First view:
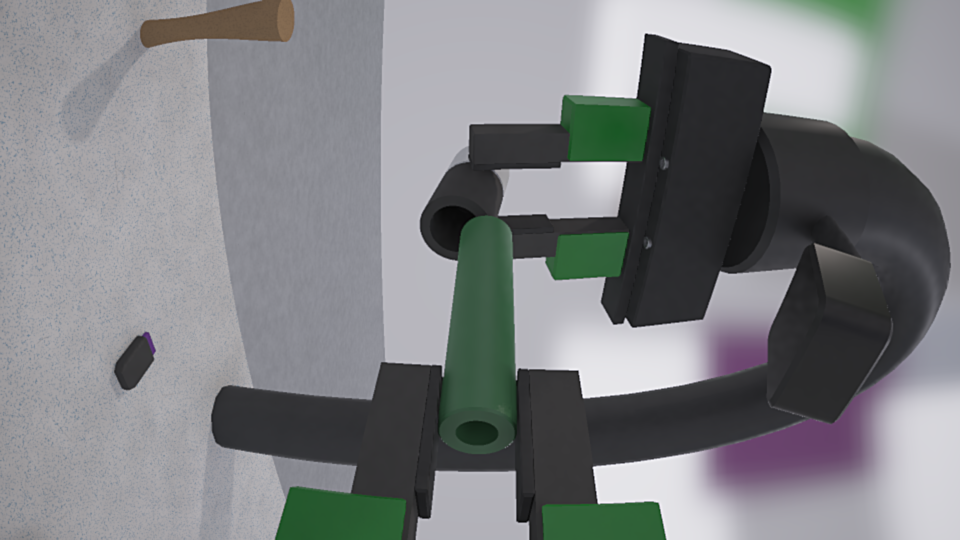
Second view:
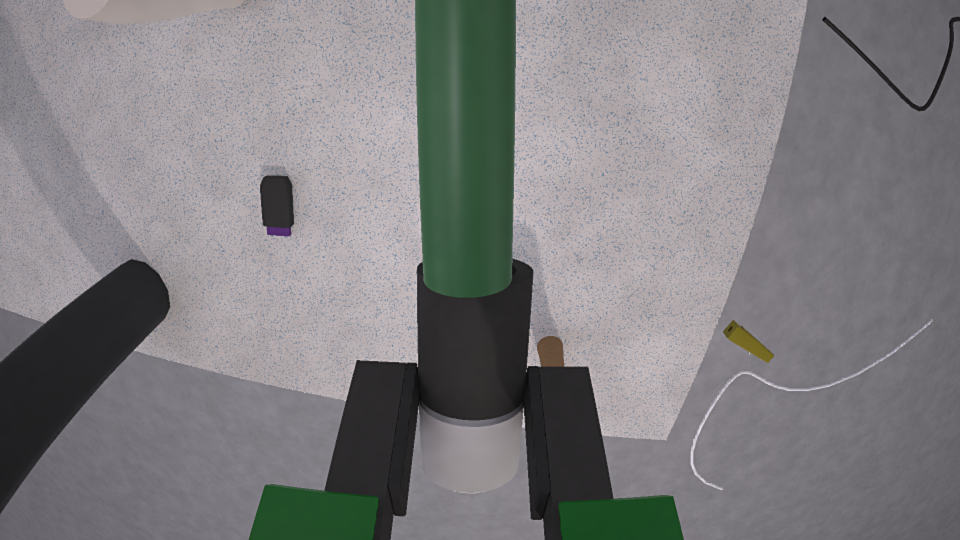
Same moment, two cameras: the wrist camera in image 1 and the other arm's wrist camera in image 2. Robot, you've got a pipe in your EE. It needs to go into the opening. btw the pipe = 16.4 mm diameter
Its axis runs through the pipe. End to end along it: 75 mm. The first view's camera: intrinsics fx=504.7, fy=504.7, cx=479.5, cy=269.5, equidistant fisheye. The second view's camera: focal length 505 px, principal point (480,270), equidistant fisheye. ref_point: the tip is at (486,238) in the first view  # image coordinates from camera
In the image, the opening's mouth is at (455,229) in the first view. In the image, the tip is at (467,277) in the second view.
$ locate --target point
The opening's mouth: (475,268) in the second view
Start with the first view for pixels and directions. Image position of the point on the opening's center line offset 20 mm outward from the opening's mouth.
(441,262)
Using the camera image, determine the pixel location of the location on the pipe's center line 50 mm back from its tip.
(481,349)
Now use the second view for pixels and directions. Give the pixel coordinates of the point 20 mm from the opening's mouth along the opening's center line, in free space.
(478,170)
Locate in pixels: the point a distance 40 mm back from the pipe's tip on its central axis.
(465,54)
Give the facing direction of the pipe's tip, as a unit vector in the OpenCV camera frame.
[0.00, 0.91, 0.40]
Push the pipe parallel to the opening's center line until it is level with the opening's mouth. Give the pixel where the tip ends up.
(467,283)
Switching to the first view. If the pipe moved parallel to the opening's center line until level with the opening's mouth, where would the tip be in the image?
(486,236)
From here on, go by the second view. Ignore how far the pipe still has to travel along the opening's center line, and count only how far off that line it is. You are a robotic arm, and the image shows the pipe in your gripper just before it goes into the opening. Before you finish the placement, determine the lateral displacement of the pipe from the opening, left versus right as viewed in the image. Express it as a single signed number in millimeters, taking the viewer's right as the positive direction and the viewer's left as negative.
-1.4 mm
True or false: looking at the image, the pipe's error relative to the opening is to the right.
False
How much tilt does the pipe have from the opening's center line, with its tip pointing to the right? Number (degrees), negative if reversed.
+2
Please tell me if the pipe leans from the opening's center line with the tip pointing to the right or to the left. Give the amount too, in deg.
right, 2 deg
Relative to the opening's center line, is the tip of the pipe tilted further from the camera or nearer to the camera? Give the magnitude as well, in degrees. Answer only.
further, 7 deg
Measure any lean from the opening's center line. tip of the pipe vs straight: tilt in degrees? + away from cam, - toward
+7°
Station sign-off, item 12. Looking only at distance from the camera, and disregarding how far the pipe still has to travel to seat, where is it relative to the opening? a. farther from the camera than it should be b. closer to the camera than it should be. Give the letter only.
b
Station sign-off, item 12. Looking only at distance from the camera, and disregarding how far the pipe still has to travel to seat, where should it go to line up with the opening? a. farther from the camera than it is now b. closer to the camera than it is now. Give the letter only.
a
